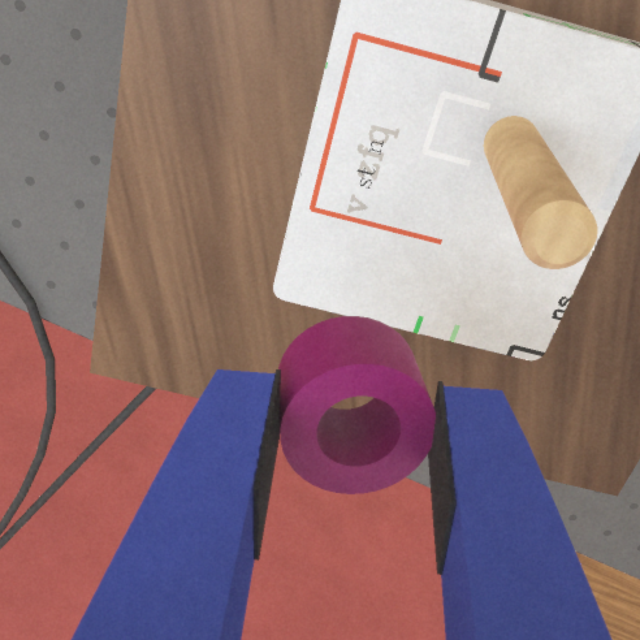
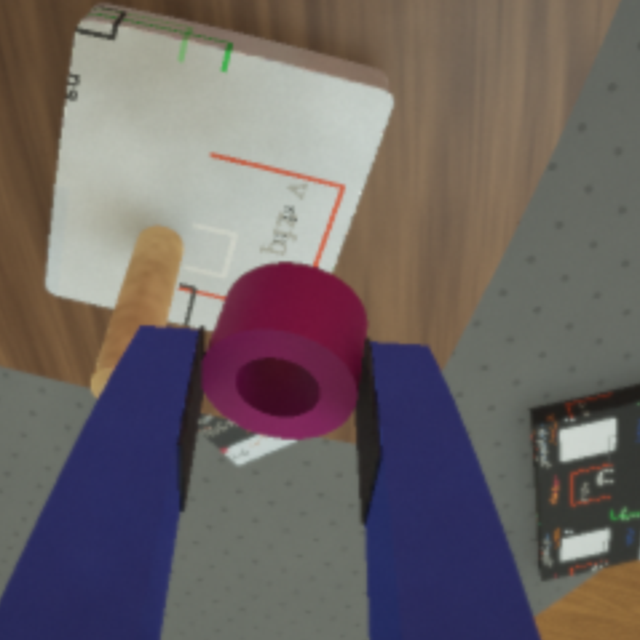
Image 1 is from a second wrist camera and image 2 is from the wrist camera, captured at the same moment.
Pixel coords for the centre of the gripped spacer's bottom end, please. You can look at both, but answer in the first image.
[346, 377]

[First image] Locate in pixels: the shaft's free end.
[561, 240]

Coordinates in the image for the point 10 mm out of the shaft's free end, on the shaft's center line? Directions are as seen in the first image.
[579, 274]

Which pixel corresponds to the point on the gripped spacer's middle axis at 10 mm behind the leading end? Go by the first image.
[355, 417]

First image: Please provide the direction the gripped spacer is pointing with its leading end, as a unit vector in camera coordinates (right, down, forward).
[-0.09, -0.45, 0.89]

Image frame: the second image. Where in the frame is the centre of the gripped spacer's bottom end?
[295, 318]

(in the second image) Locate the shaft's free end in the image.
[118, 395]

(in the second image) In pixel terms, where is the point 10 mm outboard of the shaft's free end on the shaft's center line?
[106, 442]

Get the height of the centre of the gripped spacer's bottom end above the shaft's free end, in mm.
3.6 mm

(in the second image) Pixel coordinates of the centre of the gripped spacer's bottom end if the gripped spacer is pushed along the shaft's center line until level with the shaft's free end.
[295, 301]

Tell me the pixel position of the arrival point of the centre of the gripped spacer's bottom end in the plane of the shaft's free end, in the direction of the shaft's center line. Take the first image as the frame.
[347, 363]

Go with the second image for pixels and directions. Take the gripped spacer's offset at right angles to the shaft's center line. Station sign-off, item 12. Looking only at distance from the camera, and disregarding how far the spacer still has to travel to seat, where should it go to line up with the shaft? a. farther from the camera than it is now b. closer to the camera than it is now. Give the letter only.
a

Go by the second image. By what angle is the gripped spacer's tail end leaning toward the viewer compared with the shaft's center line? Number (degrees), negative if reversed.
-4

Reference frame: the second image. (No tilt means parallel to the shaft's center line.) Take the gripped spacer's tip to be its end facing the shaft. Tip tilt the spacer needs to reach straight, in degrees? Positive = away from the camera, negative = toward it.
+4°

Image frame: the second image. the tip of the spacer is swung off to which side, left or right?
right

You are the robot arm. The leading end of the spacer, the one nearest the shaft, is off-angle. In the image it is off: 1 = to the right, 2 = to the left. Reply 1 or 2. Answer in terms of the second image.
1

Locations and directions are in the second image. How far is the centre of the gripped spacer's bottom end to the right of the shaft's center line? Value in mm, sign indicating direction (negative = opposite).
23.6

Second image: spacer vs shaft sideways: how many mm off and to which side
23.6 mm, right

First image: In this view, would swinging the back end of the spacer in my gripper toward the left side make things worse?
No

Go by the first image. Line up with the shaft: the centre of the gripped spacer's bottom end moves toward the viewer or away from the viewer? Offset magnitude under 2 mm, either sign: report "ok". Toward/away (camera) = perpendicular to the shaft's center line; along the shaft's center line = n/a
Toward

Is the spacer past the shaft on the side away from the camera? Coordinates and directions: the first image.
Yes
